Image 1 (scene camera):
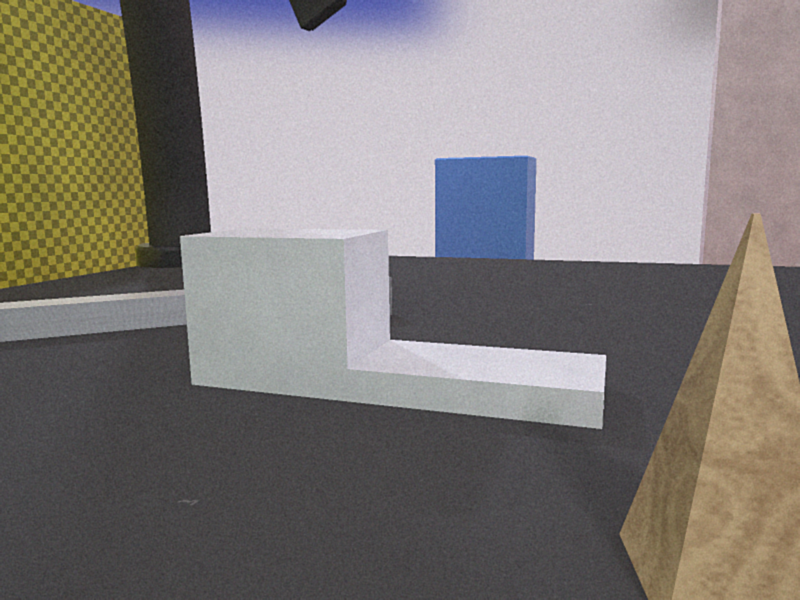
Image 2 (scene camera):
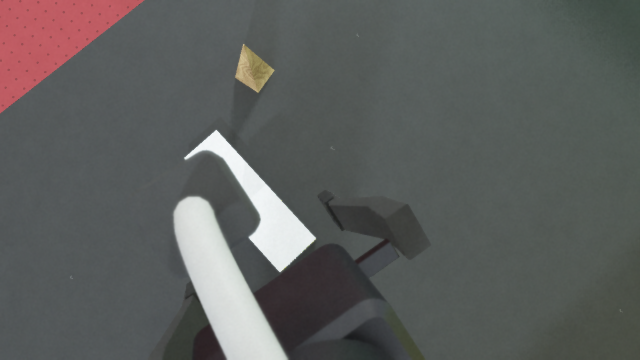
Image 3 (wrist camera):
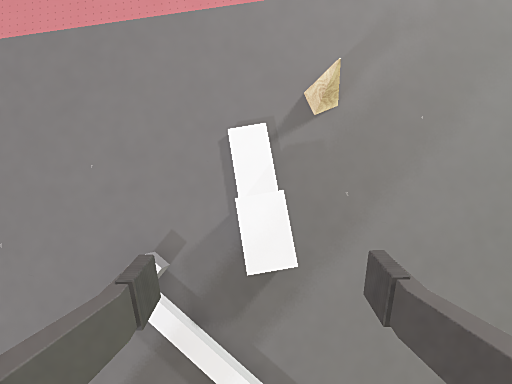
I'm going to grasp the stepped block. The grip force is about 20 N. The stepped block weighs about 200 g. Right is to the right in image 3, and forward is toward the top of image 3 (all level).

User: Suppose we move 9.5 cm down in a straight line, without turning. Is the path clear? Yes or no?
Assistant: Yes
